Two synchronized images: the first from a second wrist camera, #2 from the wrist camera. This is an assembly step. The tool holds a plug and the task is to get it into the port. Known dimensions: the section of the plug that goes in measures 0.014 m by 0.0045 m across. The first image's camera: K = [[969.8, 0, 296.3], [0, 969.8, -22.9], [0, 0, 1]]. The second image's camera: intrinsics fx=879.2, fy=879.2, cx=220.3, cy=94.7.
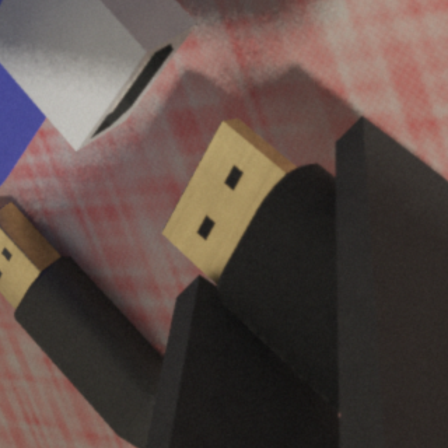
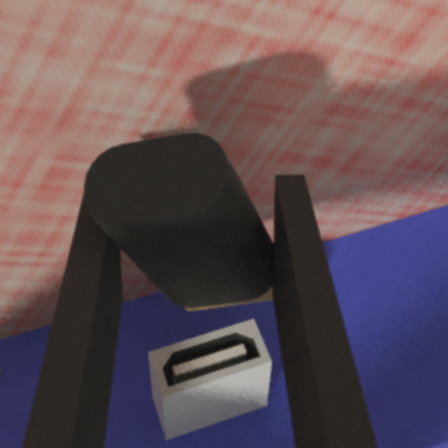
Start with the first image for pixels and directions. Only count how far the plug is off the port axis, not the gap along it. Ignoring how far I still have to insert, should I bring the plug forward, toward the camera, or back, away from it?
I should bring it forward.

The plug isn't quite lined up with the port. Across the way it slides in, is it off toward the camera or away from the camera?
away

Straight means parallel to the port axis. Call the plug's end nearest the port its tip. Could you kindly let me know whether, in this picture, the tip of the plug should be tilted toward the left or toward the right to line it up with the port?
The tip should be tilted toward the right.

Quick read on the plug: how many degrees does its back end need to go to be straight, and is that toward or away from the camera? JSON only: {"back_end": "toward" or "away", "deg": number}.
{"back_end": "away", "deg": 18}

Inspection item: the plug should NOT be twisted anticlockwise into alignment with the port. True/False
False

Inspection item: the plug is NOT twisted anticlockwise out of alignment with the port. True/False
True

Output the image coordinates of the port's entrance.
(135, 89)

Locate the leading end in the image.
(203, 173)

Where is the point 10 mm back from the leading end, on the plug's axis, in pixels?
(273, 235)

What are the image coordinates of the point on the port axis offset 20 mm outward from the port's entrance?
(272, 244)

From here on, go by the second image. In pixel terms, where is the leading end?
(234, 290)

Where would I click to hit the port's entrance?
(209, 356)

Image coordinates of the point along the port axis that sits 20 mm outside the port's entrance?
(210, 286)

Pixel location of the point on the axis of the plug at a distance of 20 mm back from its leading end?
(198, 240)

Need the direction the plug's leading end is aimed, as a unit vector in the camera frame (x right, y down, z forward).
[0.24, 0.50, 0.83]

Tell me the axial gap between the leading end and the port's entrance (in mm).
10

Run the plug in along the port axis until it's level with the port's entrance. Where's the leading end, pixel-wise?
(232, 324)

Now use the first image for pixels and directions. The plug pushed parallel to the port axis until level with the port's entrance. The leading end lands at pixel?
(139, 101)
